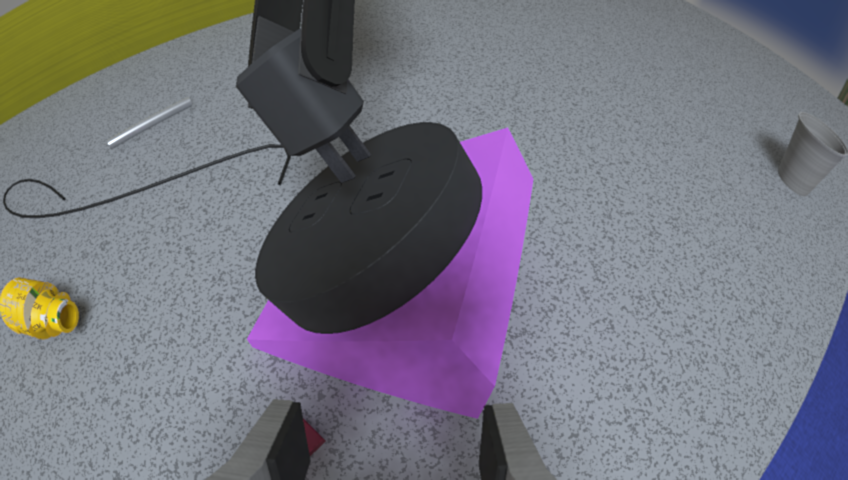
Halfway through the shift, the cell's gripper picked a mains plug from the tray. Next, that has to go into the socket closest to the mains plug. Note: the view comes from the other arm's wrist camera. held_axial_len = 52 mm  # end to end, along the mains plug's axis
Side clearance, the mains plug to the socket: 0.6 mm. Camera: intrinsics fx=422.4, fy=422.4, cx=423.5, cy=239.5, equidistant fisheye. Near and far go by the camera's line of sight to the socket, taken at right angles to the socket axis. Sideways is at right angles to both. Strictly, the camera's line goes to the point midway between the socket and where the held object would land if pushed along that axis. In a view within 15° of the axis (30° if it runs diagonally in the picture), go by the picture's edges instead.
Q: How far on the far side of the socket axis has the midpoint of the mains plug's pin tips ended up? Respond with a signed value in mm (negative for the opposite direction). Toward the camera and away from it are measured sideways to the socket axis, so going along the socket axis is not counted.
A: -3.5
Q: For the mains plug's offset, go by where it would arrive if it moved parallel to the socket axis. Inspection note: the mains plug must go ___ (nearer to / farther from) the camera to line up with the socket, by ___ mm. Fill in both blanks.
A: Farther from, 3.5 mm
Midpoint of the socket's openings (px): [380, 185]
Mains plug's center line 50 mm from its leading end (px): [272, 55]
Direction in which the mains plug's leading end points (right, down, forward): [0.51, 0.69, 0.51]
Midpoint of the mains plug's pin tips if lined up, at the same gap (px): [361, 161]
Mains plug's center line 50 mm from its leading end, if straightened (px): [270, 56]
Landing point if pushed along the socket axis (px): [376, 193]
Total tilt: 3°
